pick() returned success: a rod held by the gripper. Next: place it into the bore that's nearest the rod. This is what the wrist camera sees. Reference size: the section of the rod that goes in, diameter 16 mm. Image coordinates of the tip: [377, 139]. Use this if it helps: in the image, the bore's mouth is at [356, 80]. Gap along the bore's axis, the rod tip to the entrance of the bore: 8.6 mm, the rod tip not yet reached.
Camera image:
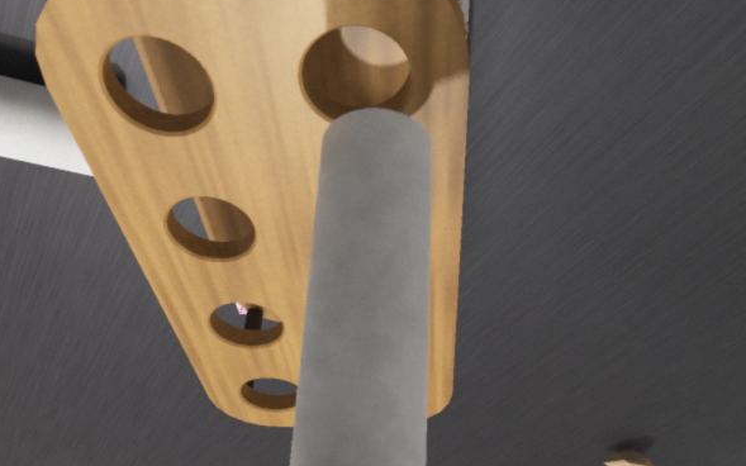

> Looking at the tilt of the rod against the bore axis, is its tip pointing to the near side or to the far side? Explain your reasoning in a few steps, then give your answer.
If it were straight, the rod would be seen about 38° from end-on
It's seen about 49° from end-on
Its back end leans 49 - 38 = 11° to the far side, so its tip points to the near side
Answer: near side
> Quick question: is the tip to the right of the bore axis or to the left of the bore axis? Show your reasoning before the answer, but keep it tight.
Tip at [377, 139], bore at [356, 80]
Gap along the axis ≈ 8.6 mm
Pushed straight in, it lands at [378, 103]
Its miss has a component of 22.9 px right
Scale that way ≈ 6.64 px/mm
Offset = 22.9 / 6.64 = 3.4 mm
Answer: right
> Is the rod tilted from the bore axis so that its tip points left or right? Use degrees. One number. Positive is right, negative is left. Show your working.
Tip at [377, 139]
30 mm back along its center line: [366, 324]
If it were straight, that would be at [373, 300]
The difference has a component of 5.2 px left
At about 7.98 px/mm, that's 5.2 / 7.98 = 0.7 mm
Its back end leans asin(0.7 / 30) = 1° that way, so its tip points right
Answer: +1
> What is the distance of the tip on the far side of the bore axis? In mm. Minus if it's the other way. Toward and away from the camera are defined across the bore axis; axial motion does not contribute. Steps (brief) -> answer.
Tip at [377, 139], bore at [356, 80]
Gap along the axis ≈ 8.6 mm
Pushed straight in, it lands at [378, 103]
Its miss has a component of 21.3 px to the far side
Scale that way ≈ 5.85 px/mm
Offset = 21.3 / 5.85 = 3.6 mm
Answer: +3.6
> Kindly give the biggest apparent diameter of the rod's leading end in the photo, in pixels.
87
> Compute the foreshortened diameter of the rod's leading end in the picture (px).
60
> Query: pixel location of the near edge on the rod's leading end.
[379, 108]
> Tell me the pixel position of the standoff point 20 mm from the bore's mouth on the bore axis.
[351, 171]
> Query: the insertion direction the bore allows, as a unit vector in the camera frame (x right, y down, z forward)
[0.01, -0.83, 0.56]
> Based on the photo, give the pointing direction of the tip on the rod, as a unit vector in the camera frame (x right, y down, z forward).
[0.04, -0.92, 0.39]
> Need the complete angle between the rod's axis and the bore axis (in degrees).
11
